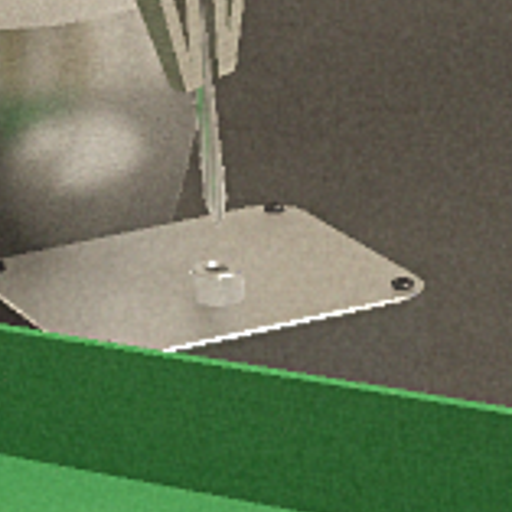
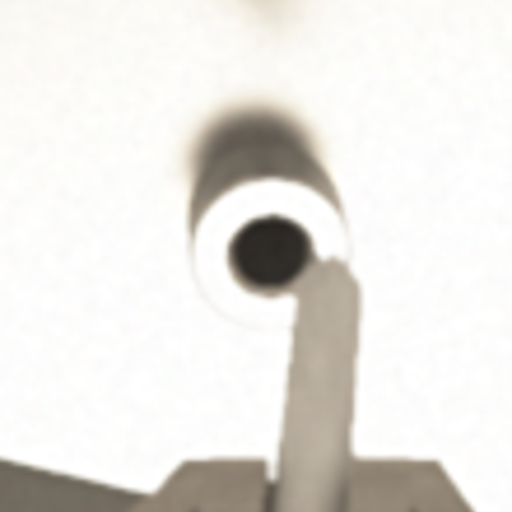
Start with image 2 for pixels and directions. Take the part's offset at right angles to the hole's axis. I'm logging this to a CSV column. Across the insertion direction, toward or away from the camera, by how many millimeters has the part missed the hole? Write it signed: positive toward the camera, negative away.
2.0
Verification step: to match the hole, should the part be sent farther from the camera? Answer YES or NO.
YES
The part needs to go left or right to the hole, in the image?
Left
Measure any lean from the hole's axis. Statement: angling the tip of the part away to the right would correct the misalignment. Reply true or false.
false
